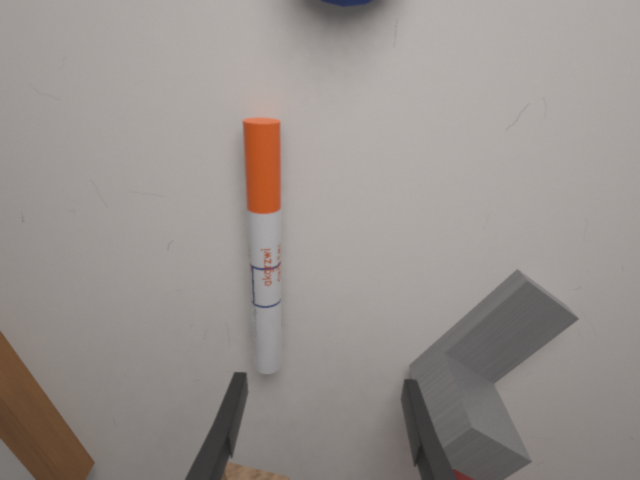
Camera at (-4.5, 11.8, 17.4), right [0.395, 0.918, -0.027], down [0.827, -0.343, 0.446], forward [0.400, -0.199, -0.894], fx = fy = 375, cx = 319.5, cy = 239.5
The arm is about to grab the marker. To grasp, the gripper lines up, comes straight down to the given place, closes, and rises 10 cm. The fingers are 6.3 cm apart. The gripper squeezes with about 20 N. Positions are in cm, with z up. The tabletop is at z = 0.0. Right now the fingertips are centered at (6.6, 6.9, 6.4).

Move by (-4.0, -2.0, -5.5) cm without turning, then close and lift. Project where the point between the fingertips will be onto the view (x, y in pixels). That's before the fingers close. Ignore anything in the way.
(258, 256)

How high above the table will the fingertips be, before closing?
0.9 cm

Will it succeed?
Yes.
